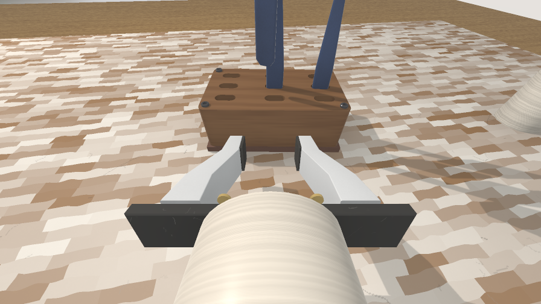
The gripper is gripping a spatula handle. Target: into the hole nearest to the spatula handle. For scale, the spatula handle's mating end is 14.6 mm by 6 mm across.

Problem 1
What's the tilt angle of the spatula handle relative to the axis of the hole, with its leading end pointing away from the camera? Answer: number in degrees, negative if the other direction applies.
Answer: 2

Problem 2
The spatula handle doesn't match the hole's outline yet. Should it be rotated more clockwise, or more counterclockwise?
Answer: It should be rotated more counterclockwise.

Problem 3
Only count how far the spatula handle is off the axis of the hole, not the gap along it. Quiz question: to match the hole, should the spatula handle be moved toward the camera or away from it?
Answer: Toward it

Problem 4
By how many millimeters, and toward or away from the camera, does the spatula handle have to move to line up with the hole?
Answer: 8.7 mm toward the camera.

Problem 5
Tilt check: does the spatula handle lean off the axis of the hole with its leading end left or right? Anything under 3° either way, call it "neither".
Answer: neither

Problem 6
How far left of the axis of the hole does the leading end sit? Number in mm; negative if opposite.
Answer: 8.0

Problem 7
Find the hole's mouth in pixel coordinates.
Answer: (274, 98)

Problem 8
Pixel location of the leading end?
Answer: (265, 64)

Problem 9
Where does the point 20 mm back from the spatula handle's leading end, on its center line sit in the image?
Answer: (265, 35)

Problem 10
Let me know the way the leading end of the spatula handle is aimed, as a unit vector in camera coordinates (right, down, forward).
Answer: [-0.03, 0.64, 0.77]

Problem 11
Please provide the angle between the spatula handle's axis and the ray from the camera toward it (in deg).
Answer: 64

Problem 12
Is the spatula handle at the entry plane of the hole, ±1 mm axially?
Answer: No

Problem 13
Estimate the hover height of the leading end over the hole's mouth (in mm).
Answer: 23.2

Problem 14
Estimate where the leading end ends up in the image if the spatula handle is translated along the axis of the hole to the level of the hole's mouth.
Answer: (265, 92)

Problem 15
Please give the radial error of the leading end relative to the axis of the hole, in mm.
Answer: 11.8
